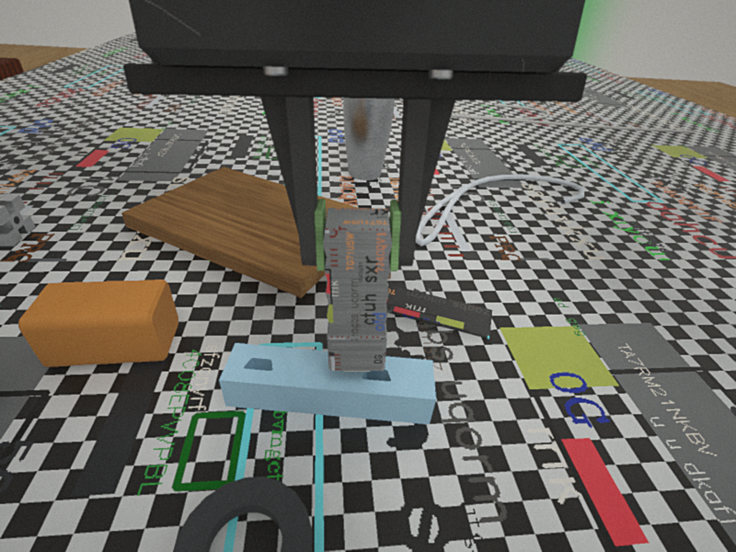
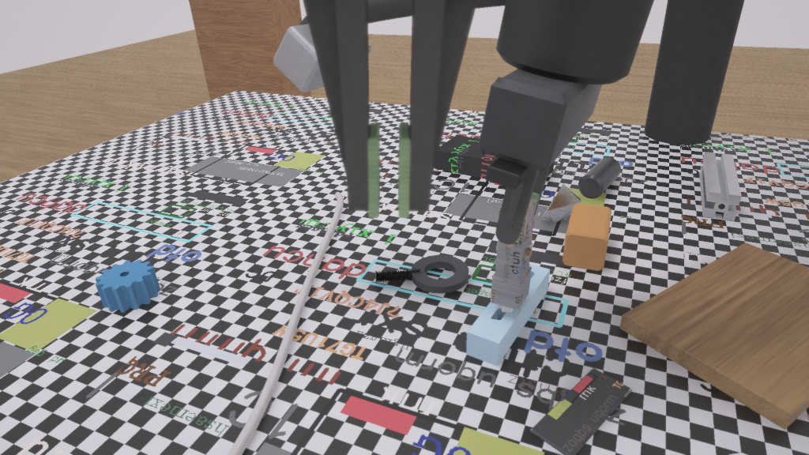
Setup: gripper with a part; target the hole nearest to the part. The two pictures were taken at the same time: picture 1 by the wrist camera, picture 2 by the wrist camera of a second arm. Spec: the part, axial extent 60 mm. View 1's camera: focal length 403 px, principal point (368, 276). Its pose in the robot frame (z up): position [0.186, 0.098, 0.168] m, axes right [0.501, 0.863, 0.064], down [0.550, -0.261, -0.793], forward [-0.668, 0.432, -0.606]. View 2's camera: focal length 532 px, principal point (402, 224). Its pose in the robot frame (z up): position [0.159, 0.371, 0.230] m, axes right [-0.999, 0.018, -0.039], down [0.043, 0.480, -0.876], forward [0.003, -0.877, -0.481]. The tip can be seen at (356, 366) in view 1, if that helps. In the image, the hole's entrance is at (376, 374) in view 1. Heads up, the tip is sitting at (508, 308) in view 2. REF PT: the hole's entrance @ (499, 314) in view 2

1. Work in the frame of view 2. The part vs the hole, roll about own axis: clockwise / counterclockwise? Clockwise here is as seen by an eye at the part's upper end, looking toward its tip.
counterclockwise
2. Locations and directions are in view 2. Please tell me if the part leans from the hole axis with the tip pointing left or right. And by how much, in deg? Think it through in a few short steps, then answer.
Tip at (508, 308)
30 mm back along its center line: (513, 258)
If it were straight, that would be at (512, 259)
The difference has a component of 0.9 px right
At about 2.05 px/mm, that's 0.9 / 2.05 = 0.4 mm
Its upper end leans asin(0.4 / 30) = 1° that way, so its tip points left
Answer: left, 1°
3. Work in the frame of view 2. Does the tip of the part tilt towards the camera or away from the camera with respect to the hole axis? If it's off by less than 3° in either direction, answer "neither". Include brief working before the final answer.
If it were straight, the part would be seen about 53° from end-on
It's seen about 55° from end-on
Its upper end leans 55 - 53 = 2° away from the camera, so its tip points towards the camera
Answer: neither
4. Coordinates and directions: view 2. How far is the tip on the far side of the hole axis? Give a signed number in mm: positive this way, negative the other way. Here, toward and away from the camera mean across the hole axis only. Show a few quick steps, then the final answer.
View 2: tip at (508, 308), hole at (499, 314)
View 1: tip at (356, 366), hole at (376, 374)
Let g be the gap along the axis, d the offset away from view 2's camera, and s the offset to the right in view 2
s ≈ 4.8 mm
In view 2 it looks 3.9 mm out along the axis: 0.79 g + 0.62 d - 0.01 s = 3.9
In view 1 it looks -7.4 mm across the axis (right is positive): -0.91 d - 0.4 s = -7.4
Solving: g = 0.3 mm, d = 6.0 mm
Answer: 6.0
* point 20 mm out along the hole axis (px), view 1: (381, 334)
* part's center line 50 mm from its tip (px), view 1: (357, 249)
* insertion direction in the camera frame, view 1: [-0.06, 0.79, 0.61]
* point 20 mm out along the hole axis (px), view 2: (500, 282)
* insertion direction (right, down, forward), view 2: [0.04, 0.88, 0.48]
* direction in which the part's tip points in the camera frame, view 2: [0.02, 0.89, 0.45]
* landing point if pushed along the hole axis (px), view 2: (508, 308)
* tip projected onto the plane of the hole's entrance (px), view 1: (356, 367)
